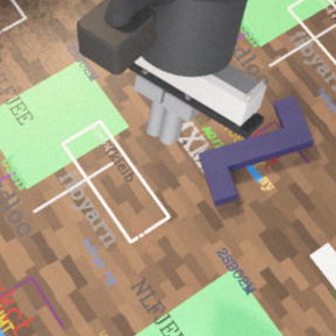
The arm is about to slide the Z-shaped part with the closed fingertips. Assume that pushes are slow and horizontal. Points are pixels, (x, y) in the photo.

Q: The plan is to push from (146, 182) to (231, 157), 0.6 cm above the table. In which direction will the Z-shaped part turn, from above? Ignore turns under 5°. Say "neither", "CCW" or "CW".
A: neither
